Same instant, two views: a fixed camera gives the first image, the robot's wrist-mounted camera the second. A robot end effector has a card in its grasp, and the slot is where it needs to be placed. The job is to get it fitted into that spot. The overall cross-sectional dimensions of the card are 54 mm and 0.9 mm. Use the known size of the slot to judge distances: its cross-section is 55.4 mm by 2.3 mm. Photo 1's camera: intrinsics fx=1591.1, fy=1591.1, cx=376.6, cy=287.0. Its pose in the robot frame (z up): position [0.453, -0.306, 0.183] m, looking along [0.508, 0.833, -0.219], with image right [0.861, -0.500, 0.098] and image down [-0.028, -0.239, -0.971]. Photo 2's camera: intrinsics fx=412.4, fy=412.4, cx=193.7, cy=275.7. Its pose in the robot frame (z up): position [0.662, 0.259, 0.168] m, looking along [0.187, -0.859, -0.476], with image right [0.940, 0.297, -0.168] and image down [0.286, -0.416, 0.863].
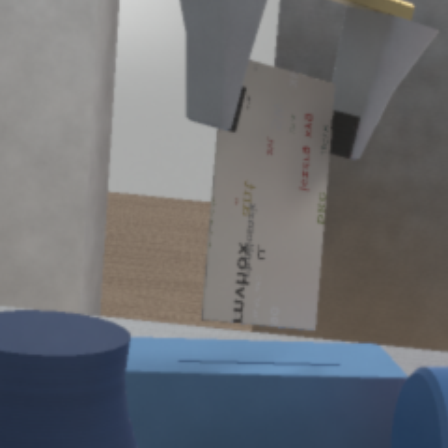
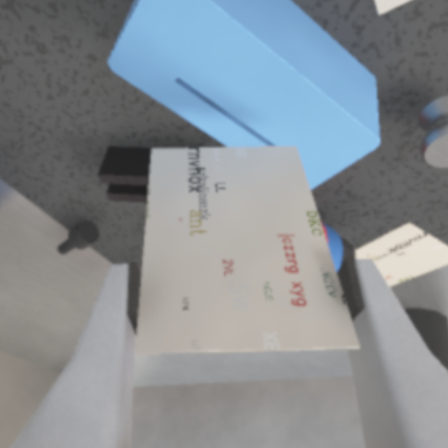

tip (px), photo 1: [260, 325]
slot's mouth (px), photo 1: [260, 363]
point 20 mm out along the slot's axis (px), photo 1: [265, 305]
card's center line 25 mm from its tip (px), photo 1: [266, 250]
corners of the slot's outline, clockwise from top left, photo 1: [178, 360], [339, 364], [341, 366], [179, 362]
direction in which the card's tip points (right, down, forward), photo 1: [-0.08, 1.00, -0.05]
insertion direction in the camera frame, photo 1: [-0.10, 0.97, 0.22]
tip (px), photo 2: [224, 147]
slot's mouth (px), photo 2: [236, 120]
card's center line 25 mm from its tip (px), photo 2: [229, 190]
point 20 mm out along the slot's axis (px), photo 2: [229, 158]
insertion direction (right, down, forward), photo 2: [0.17, -0.86, 0.48]
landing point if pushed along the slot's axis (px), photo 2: [228, 122]
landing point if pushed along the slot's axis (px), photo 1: [257, 365]
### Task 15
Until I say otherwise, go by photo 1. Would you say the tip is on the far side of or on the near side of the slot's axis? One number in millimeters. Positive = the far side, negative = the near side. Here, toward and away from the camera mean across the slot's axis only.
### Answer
-2.9
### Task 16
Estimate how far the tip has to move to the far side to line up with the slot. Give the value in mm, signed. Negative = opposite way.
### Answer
2.9
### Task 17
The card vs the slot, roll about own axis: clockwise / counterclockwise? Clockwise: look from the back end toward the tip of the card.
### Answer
counterclockwise
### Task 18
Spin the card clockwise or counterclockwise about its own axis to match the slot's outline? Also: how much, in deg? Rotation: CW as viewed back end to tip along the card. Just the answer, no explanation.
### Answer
34.8° clockwise
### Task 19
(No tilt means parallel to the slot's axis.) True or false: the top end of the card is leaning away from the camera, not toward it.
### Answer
True
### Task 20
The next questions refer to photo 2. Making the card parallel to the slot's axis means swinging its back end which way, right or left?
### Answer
left
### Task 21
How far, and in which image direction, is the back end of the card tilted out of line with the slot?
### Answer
9.9° to the right
